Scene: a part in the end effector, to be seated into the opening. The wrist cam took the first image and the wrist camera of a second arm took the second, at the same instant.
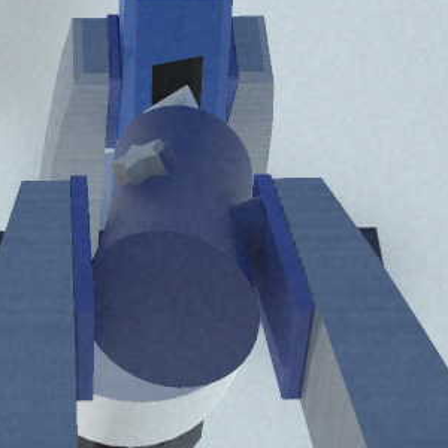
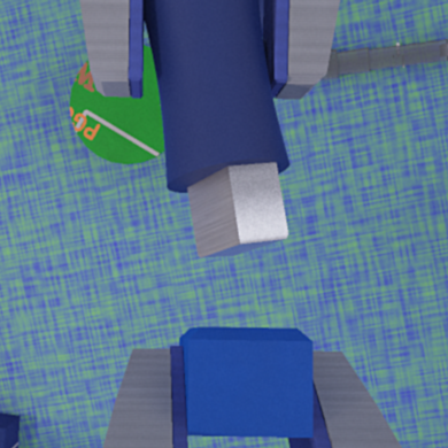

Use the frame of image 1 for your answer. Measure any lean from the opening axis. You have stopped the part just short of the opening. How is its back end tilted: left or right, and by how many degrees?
Left, 9°

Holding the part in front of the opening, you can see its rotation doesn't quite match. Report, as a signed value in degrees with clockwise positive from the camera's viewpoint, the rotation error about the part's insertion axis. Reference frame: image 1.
-26 degrees

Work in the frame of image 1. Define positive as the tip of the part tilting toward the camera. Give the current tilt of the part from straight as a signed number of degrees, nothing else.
-4
